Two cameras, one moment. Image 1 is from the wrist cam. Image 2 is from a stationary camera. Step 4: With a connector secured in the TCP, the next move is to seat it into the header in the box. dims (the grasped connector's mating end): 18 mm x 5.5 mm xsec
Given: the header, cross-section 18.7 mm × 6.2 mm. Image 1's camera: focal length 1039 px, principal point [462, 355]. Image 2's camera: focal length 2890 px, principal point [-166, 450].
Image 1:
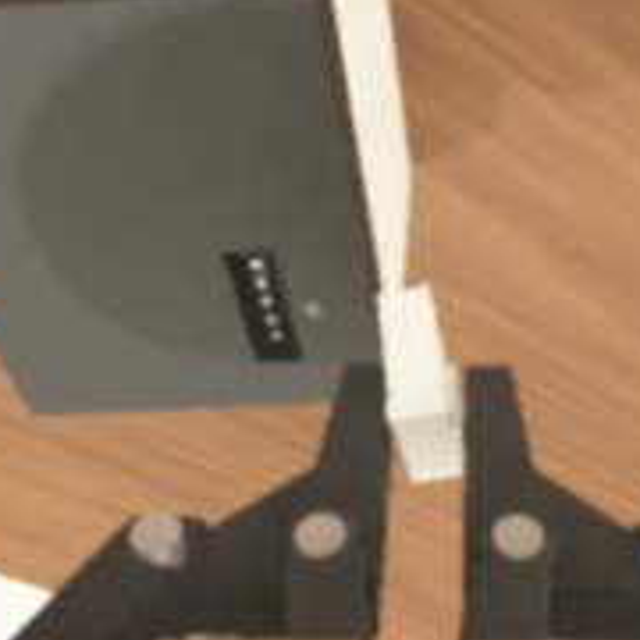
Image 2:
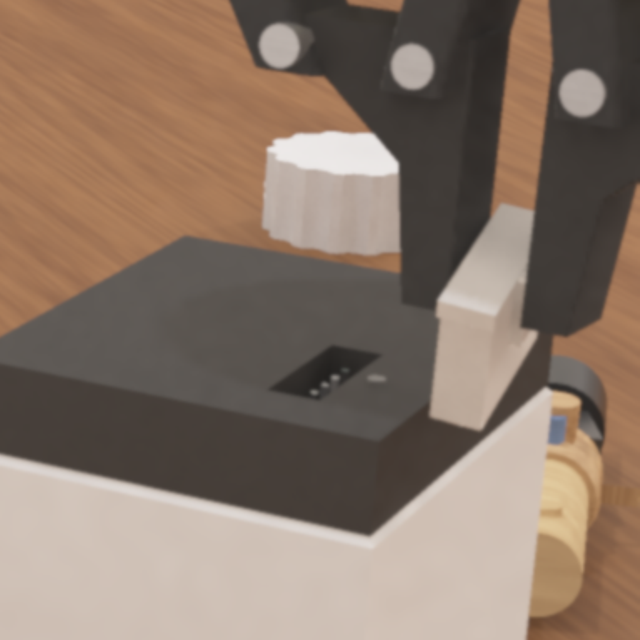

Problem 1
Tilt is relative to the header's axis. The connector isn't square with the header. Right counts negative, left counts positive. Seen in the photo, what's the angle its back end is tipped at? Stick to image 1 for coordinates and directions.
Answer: -10°
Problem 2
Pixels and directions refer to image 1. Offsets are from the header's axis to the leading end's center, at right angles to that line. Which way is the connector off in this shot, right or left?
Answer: It's off to the right.
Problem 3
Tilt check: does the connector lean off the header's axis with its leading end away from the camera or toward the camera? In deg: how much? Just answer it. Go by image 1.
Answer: Toward, 15°
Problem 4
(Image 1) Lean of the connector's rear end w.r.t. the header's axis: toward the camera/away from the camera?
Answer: Away
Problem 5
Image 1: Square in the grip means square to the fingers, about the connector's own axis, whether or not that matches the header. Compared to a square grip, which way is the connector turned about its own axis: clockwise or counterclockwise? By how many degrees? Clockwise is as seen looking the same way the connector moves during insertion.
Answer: Counterclockwise, 5°
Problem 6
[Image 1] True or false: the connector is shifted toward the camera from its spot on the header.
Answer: True
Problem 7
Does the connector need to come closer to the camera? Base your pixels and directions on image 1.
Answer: No.
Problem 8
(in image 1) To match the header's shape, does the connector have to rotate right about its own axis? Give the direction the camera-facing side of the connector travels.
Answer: Yes
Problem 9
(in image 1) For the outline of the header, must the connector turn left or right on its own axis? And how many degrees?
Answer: Right, 2°
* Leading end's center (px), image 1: [413, 326]
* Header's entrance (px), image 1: [264, 310]
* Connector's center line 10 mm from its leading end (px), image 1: [422, 403]
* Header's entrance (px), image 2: [326, 371]
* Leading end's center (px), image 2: [483, 378]
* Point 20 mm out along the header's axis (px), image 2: [340, 196]
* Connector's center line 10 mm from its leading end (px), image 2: [493, 302]
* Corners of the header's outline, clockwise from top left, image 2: [266, 390], [331, 344], [383, 354], [319, 400]
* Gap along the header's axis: 3.0 mm
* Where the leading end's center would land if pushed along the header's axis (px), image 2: [481, 405]
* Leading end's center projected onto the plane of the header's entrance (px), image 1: [414, 308]
